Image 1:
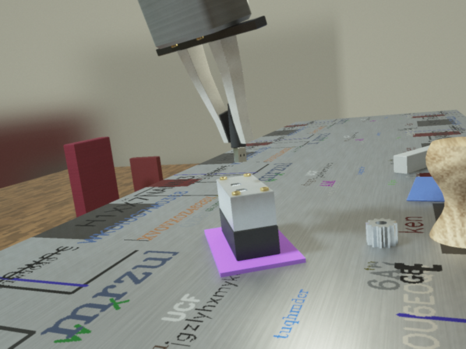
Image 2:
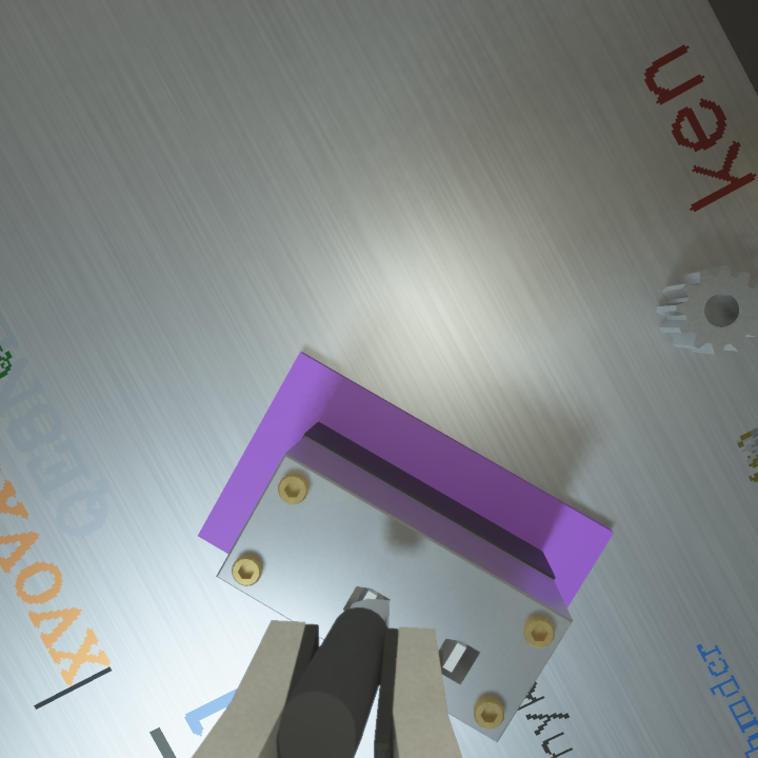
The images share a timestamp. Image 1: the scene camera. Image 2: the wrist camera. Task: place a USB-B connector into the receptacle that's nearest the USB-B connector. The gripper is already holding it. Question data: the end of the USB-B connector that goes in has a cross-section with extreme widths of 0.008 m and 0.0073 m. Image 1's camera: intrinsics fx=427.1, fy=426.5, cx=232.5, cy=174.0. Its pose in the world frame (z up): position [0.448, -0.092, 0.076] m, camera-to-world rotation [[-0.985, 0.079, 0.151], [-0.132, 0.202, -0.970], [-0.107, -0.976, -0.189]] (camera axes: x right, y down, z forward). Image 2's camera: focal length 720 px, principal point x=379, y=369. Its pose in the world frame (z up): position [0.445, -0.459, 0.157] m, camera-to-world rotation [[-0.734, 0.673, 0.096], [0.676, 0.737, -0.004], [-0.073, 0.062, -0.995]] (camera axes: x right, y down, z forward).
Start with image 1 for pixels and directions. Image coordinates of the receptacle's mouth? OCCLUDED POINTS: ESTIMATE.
x=235, y=184
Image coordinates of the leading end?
x=240, y=162
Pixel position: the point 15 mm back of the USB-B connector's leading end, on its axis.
x=238, y=143
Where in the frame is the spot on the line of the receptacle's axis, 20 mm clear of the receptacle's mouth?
x=233, y=159
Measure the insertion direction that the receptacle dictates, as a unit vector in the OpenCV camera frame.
[0.11, 0.98, 0.19]
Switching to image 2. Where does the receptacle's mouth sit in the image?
x=365, y=606
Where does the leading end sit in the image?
x=370, y=619
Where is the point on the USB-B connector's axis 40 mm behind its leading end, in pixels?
x=328, y=712
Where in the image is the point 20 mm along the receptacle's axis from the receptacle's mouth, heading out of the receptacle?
x=355, y=647
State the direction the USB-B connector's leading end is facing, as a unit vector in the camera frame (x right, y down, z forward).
[0.14, 0.02, 0.99]
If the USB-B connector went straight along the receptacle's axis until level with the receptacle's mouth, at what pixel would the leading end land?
x=377, y=587
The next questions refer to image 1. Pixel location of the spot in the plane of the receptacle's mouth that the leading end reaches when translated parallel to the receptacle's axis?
x=242, y=183
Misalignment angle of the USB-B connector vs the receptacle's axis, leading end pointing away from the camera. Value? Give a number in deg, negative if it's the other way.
-5.6
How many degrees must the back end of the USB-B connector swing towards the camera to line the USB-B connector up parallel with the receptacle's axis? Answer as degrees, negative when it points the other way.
5.6
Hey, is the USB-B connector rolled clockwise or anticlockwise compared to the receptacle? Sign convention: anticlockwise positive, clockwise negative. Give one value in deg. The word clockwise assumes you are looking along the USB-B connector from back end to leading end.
28.4
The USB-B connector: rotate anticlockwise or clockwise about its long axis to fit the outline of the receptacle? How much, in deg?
Clockwise, 28.4 degrees
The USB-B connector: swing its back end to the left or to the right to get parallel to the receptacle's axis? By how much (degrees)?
Left, 1.1 degrees
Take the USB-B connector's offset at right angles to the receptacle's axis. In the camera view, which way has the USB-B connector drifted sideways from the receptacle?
To the right
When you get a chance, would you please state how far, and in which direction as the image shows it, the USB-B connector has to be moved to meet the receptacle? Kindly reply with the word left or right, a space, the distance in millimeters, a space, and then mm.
left 5.2 mm
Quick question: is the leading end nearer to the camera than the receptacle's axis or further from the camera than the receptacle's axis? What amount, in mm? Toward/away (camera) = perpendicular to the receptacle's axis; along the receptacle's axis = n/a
Further, 0.8 mm
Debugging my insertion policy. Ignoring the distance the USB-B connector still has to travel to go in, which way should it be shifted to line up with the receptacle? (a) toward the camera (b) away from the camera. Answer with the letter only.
a
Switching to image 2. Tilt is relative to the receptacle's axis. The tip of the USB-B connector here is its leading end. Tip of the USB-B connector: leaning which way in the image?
Right
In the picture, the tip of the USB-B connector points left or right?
right
